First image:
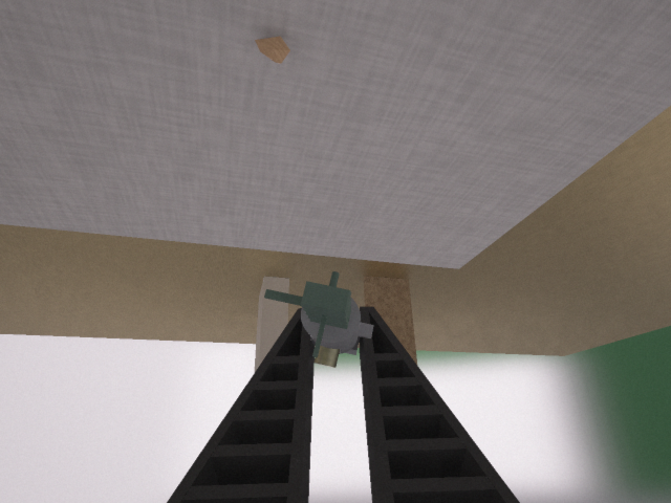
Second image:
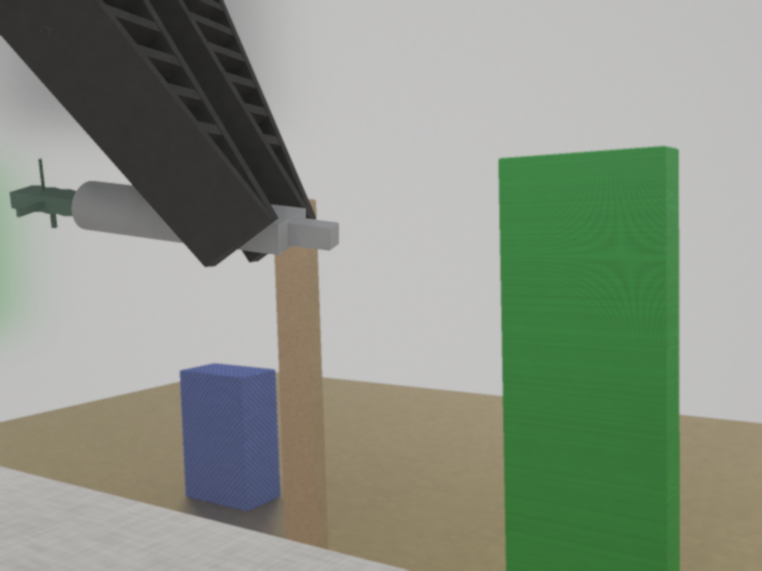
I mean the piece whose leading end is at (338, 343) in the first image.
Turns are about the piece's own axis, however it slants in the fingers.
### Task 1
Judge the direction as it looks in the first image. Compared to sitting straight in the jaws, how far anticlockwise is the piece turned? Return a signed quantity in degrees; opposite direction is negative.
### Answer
-14

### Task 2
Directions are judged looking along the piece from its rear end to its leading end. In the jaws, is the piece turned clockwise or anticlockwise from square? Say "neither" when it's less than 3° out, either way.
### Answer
Clockwise
